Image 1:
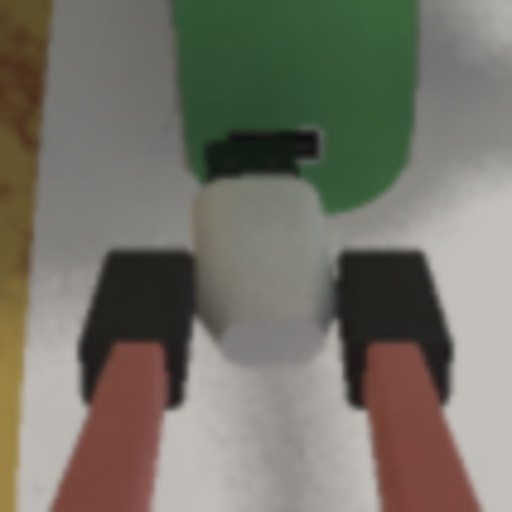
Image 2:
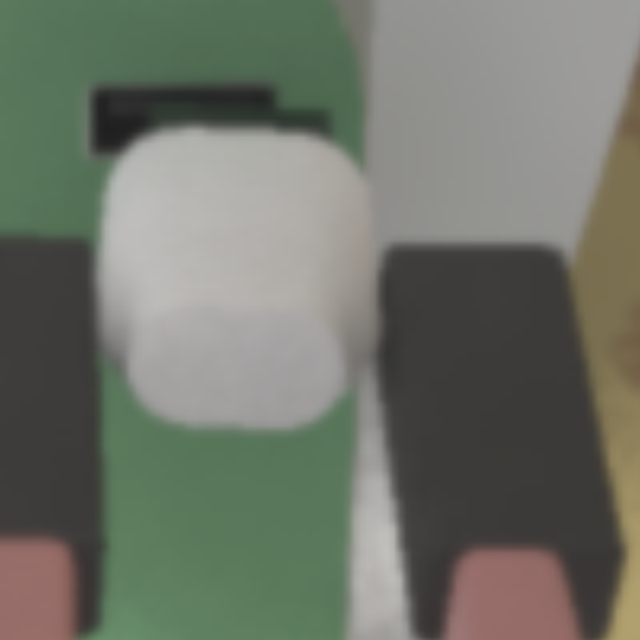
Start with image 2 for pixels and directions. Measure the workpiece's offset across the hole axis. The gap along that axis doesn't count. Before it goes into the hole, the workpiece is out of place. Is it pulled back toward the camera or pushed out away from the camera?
Pushed out
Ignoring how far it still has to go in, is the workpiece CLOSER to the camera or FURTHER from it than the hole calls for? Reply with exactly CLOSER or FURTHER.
FURTHER
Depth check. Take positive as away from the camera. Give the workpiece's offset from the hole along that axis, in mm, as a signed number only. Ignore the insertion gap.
+1.3
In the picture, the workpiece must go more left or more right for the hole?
More left
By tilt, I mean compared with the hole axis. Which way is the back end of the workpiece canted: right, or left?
It's canted left.
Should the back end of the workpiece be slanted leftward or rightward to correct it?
It should be slanted rightward.
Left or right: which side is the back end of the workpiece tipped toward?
Left
